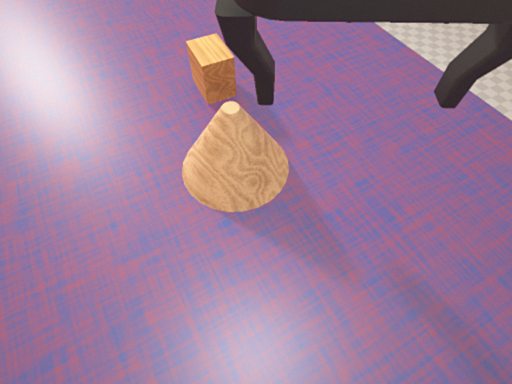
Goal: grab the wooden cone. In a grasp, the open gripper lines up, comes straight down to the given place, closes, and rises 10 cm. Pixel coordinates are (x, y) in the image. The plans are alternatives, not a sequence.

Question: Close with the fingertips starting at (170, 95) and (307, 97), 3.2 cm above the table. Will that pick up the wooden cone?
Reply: No

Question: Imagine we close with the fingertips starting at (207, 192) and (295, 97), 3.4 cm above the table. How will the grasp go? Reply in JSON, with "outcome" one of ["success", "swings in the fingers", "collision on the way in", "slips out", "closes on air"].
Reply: {"outcome": "slips out"}
